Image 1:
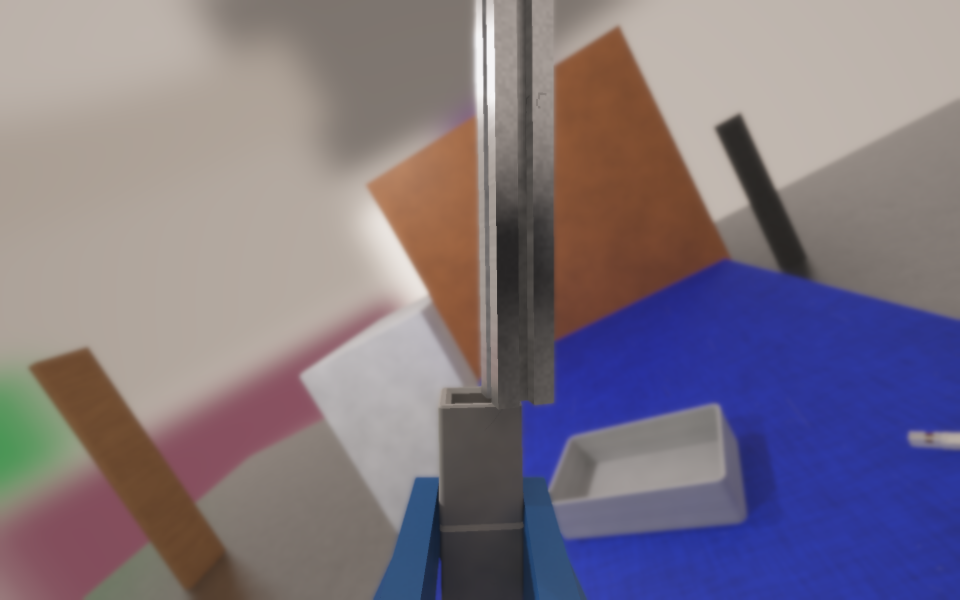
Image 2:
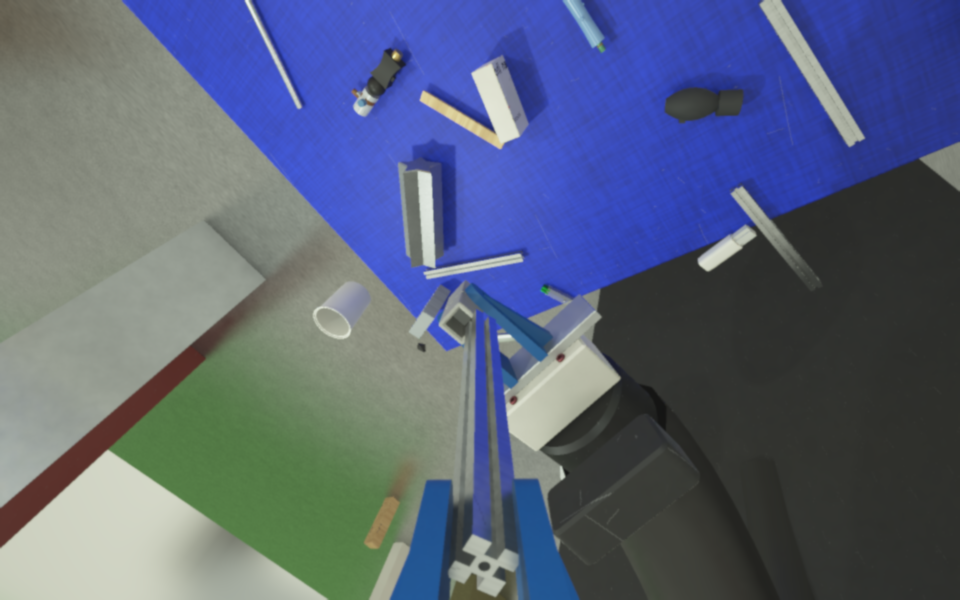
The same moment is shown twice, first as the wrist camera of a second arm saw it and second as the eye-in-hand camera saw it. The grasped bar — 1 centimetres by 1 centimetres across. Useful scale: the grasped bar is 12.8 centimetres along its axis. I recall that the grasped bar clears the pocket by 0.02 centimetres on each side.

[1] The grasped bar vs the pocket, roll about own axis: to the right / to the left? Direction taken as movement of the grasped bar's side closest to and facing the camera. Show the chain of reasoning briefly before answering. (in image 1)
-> Across its leading end, its midline runs from [489, 400] to [542, 395]
Matched to the pocket, that would run from [487, 398] to [544, 397]
So it's rolled about 13° to the right
Answer: right

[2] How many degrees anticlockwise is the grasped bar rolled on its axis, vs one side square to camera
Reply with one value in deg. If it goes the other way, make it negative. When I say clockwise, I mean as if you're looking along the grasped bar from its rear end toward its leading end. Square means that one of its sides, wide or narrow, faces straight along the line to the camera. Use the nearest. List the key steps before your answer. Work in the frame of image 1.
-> Across its leading end, its midline runs from [489, 400] to [542, 395]
Square to the camera, that would run from [487, 397] to [544, 398]
So it's rolled about 21° anticlockwise
Answer: 21

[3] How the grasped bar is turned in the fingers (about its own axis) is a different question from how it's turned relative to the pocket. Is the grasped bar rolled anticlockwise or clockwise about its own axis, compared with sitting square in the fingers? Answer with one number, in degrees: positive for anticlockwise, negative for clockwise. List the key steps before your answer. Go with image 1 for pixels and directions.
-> Across its leading end, its midline runs from [489, 400] to [542, 395]
Square in the fingers, that would run from [497, 404] to [533, 392]
So it's rolled about 29° clockwise
Answer: -29

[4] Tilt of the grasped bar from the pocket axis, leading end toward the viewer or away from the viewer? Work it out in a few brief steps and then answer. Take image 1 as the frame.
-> If it were straight, the grasped bar would be seen about 76° from end-on
It's seen about 73° from end-on
Its rear end leans 76 - 73 = 3° toward the viewer, so its leading end points away from the viewer
Answer: away

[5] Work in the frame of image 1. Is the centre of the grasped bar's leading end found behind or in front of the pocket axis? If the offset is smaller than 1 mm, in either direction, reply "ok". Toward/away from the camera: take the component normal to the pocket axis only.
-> in front

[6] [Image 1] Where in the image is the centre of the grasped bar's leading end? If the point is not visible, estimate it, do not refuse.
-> [516, 398]

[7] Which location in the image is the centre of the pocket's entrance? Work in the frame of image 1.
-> [478, 394]

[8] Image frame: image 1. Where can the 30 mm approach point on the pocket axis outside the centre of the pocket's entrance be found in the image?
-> [476, 236]

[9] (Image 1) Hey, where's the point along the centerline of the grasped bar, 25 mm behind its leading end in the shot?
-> [515, 255]

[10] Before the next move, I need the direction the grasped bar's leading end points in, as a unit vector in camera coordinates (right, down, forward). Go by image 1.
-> [0.01, 1.00, 0.07]

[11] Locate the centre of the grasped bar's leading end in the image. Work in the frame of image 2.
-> [480, 323]

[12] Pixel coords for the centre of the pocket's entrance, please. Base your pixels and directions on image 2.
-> [460, 323]

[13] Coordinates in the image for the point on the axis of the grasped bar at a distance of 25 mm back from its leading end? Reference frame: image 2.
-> [480, 344]

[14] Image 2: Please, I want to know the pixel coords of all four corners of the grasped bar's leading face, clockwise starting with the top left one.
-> [476, 309], [495, 319], [485, 337], [465, 327]

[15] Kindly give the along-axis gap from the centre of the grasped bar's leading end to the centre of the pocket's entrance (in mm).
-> 0.8

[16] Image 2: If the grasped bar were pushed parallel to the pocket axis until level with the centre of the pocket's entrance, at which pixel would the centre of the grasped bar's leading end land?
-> [480, 322]

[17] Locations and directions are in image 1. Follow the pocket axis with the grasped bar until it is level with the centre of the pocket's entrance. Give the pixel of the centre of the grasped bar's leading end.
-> [516, 402]
